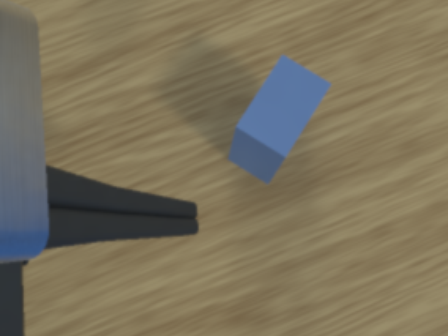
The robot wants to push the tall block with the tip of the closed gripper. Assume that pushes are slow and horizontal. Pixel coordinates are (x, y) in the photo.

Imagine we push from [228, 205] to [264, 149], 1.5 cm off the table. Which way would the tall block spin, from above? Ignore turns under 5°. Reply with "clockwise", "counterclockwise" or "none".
none
